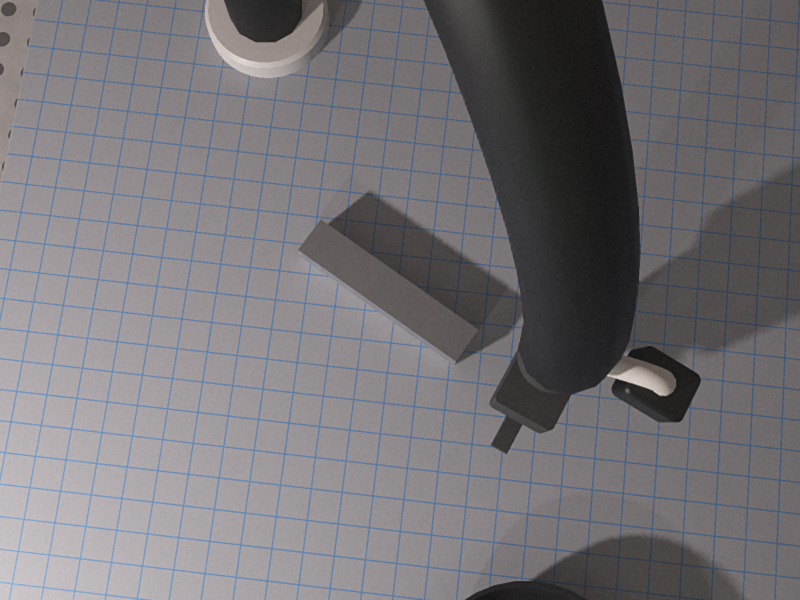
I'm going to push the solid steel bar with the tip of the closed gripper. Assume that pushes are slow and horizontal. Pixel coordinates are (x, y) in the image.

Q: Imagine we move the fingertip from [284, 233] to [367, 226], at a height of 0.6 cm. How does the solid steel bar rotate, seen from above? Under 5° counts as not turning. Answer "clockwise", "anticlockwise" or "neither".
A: clockwise
